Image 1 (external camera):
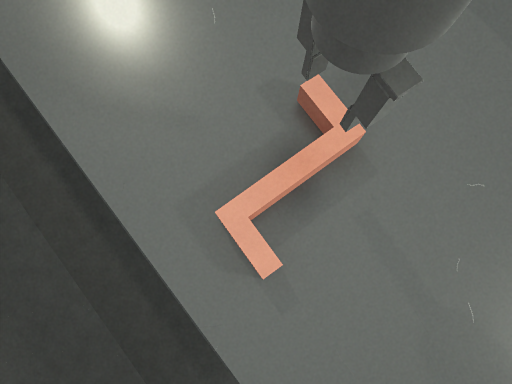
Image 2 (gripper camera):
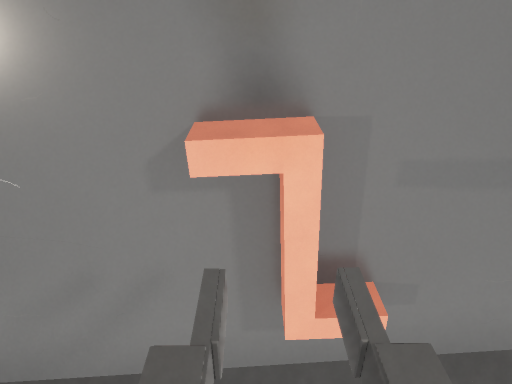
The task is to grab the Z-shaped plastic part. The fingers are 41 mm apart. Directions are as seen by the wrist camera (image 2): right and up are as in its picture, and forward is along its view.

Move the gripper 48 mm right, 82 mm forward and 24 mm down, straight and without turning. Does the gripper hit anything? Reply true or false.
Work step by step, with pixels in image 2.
Path of the gripper's tip: [280, 285] to [347, 287]
Height above the table: 106 mm to 45 mm
Nothing is in the way.
Answer: false

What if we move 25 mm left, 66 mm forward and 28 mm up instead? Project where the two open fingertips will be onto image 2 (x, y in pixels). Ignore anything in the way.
[192, 205] and [264, 205]

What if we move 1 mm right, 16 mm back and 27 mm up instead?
[227, 217] and [349, 216]
